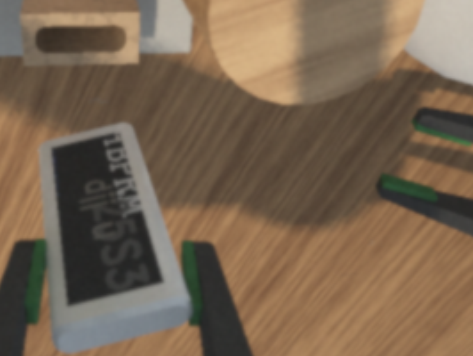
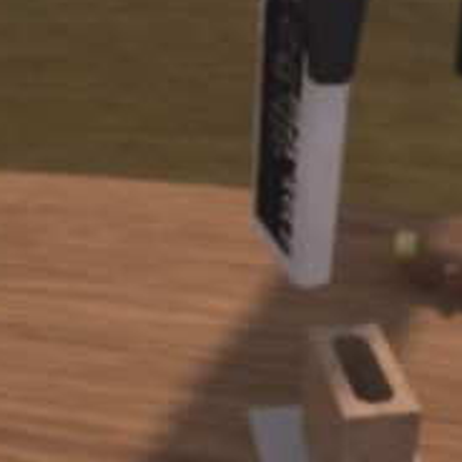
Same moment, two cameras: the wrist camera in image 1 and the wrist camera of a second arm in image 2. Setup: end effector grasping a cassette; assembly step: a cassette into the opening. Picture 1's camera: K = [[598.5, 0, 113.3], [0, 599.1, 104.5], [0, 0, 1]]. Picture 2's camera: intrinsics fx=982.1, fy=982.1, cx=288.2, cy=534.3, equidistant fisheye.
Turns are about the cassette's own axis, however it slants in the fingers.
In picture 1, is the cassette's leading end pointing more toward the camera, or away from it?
Away

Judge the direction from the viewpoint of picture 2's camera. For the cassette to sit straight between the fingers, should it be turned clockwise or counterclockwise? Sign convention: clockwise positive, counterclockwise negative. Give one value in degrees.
+11

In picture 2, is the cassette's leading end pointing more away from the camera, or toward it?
Away

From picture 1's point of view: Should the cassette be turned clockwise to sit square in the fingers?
Yes

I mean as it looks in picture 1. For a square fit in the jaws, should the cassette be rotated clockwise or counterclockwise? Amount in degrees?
11° clockwise
